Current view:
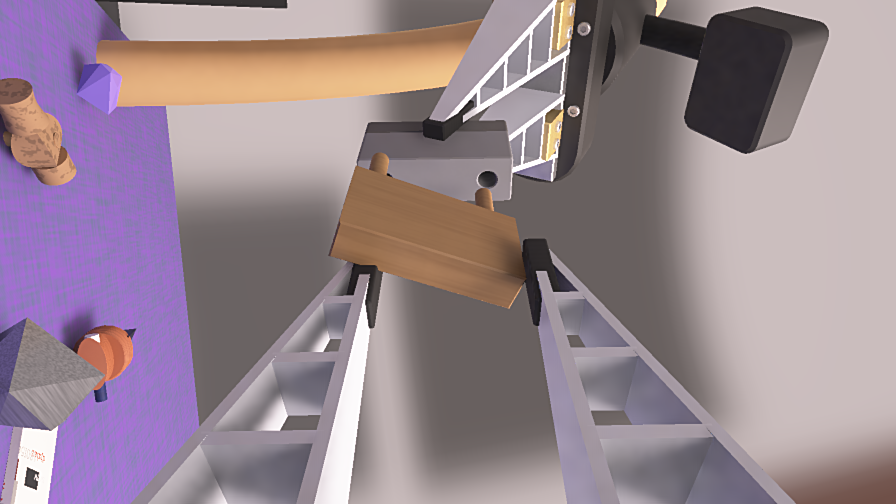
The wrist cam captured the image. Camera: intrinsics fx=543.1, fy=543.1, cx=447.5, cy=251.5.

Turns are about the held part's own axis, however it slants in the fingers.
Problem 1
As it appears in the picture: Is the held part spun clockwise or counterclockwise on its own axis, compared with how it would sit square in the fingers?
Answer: Clockwise
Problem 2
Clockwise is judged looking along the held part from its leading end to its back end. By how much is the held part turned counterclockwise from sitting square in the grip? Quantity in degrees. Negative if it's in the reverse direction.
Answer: 22
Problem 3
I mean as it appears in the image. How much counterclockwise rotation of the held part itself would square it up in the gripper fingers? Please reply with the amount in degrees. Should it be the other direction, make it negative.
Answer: 22
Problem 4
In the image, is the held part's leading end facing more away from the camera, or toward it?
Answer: Away
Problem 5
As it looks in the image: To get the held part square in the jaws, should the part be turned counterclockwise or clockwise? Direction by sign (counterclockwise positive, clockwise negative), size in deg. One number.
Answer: 22
